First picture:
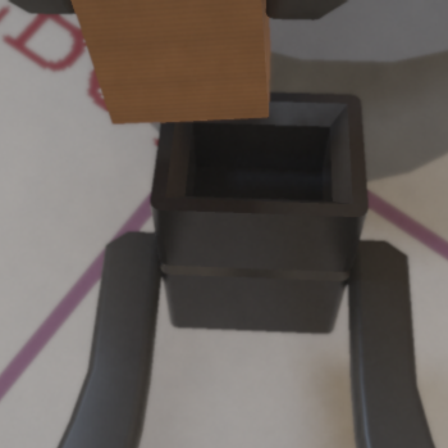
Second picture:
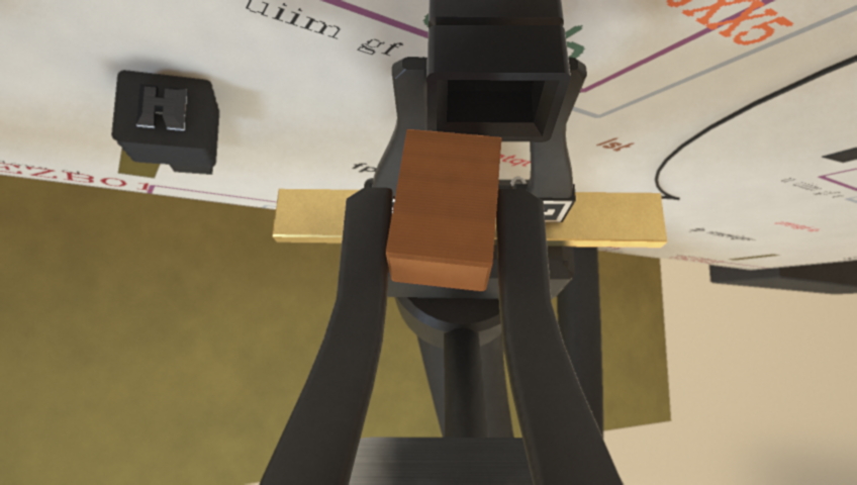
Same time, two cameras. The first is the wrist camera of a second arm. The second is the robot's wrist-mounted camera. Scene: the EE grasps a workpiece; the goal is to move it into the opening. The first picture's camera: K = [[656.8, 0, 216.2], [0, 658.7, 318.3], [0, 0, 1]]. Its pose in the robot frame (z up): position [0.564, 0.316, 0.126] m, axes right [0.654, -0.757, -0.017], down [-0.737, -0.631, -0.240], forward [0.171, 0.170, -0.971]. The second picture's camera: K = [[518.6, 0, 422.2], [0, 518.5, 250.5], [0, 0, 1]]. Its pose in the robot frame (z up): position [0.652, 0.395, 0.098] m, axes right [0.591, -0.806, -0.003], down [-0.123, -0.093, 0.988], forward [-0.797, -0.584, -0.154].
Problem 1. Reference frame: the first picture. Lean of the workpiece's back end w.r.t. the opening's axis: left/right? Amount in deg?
6° left
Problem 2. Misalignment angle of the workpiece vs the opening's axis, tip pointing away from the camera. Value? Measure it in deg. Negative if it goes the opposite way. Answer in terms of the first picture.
-1
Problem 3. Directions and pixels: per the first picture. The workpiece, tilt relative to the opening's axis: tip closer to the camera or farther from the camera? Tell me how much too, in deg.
1° closer
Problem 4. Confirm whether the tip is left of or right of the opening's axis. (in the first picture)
left
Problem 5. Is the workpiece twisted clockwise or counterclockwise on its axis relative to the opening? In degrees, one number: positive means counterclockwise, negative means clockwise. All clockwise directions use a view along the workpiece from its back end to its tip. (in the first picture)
0
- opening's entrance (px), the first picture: [260, 148]
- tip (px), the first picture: [194, 88]
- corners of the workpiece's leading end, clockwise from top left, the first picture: [131, 62], [265, 54], [263, 117], [119, 124]
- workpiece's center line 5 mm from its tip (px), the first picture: [186, 43]
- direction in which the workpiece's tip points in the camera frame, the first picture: [0.12, 0.51, 0.85]
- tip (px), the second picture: [453, 150]
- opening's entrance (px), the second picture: [493, 110]
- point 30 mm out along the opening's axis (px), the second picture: [499, 275]
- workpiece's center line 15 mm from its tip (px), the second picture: [443, 231]
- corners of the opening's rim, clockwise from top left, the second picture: [447, 87], [546, 88], [534, 130], [446, 130]
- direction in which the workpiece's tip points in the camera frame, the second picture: [0.12, -0.90, 0.42]
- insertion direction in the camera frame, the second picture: [0.03, -0.91, 0.41]
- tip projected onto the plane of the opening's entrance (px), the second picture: [453, 110]
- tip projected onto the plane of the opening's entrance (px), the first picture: [197, 148]
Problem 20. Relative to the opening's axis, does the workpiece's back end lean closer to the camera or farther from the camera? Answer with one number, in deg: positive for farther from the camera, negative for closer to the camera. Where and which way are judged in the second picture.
-1
